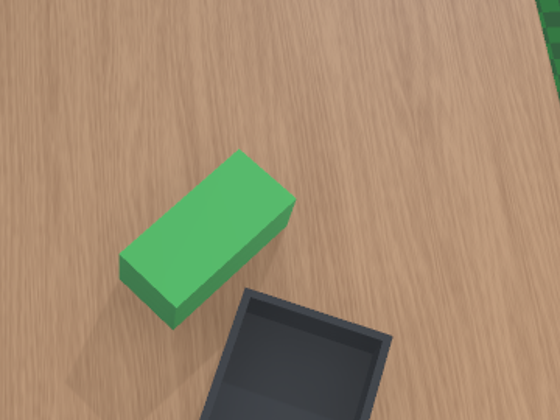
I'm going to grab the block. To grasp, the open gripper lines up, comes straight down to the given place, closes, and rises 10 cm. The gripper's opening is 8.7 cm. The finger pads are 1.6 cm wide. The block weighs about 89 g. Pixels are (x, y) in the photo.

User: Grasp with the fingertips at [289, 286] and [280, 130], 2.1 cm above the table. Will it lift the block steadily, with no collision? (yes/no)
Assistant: no
